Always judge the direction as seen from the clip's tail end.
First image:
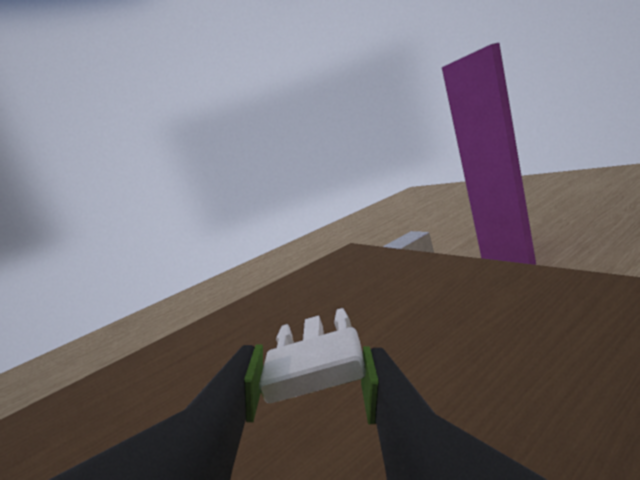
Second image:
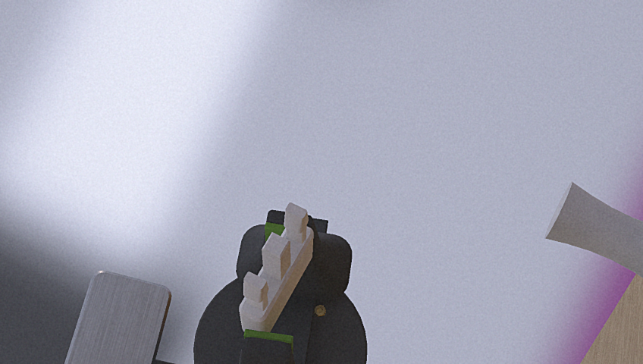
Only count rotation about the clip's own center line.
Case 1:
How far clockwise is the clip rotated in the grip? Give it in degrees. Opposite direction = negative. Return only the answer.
-18.9
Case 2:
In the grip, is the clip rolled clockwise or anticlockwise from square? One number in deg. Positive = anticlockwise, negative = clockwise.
18.9
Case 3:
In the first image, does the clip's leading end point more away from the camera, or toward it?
Away
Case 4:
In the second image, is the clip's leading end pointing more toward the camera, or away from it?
Toward
